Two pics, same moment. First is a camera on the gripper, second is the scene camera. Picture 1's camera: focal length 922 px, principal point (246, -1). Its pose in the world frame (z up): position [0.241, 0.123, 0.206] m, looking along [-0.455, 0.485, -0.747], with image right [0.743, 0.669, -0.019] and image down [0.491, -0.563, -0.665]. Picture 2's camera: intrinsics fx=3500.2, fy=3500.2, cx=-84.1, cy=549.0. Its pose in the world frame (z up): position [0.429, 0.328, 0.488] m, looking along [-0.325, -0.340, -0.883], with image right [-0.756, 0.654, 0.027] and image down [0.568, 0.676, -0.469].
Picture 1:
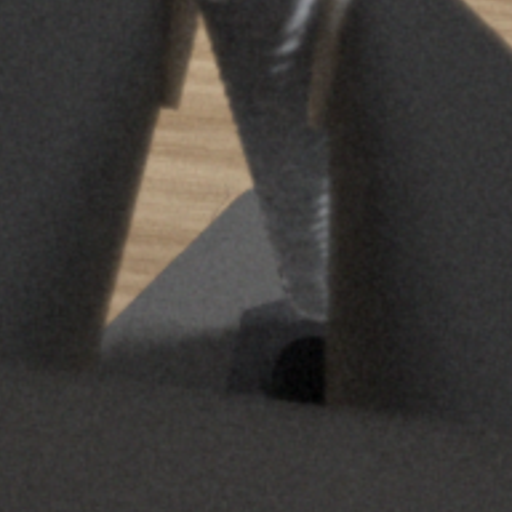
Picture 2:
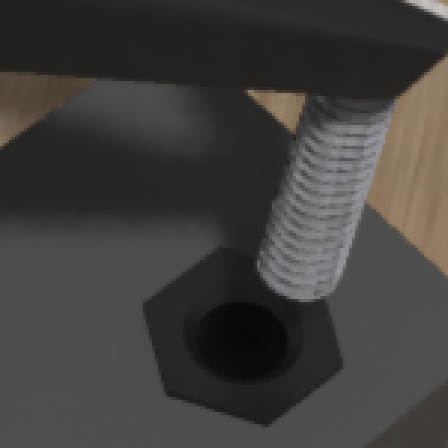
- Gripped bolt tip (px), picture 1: (325, 284)
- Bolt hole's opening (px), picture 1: (314, 373)
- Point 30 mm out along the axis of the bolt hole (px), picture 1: (323, 290)
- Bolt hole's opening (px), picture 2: (243, 332)
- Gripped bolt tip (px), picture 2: (298, 269)
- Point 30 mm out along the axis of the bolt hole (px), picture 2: (267, 217)
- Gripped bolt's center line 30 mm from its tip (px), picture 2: (344, 120)
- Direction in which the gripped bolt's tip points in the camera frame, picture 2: [-0.11, 0.59, 0.80]
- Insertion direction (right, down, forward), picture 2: [-0.03, 0.47, 0.88]
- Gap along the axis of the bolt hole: 19.6 mm
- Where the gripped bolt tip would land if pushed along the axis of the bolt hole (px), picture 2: (281, 343)
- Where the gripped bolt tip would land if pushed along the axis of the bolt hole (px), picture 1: (319, 338)

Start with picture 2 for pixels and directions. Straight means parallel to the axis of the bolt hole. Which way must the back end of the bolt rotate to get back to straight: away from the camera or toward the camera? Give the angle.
Toward the camera, 9°

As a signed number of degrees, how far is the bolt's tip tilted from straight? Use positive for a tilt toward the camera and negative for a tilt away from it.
+9°

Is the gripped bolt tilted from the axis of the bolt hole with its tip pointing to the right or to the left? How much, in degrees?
Left, 3 degrees

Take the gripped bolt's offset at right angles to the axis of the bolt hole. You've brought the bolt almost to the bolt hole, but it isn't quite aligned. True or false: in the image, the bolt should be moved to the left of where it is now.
True

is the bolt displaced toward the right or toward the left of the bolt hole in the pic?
toward the right

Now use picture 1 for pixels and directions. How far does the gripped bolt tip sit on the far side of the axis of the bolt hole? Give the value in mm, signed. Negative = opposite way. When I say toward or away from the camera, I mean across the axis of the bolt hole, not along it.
+5.6

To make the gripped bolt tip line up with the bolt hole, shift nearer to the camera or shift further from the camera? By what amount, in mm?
Nearer, 5.6 mm
